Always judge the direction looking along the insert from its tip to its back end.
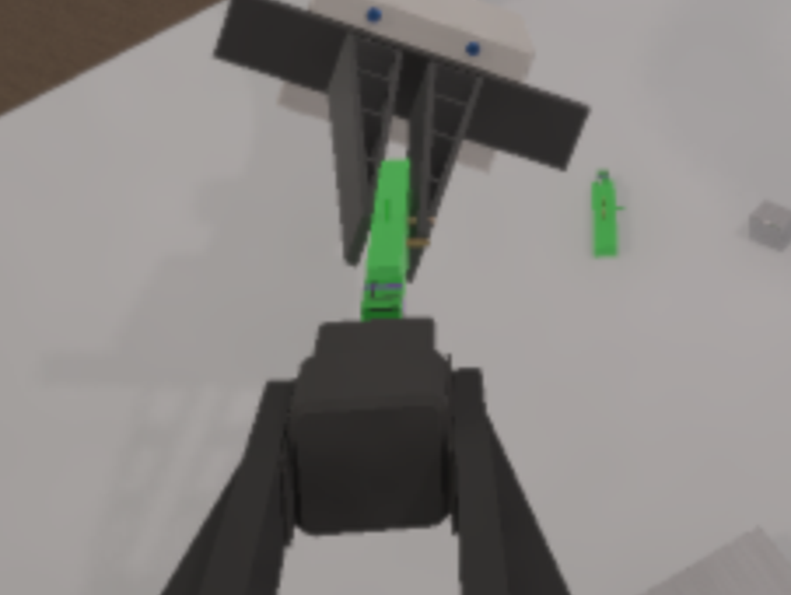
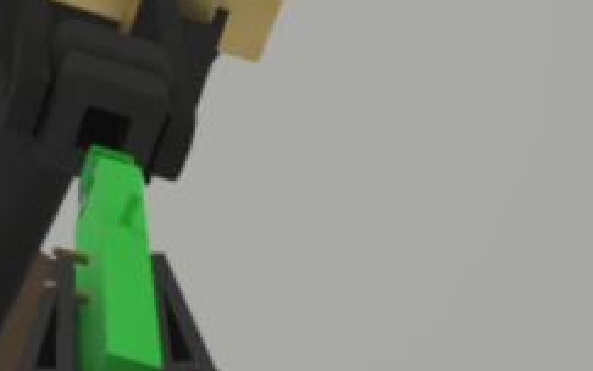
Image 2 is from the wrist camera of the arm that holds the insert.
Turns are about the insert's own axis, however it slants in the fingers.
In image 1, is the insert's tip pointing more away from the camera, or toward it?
toward

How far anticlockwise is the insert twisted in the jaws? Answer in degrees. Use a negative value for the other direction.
+21

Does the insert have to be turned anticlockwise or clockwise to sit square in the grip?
clockwise

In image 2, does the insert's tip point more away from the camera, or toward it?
away
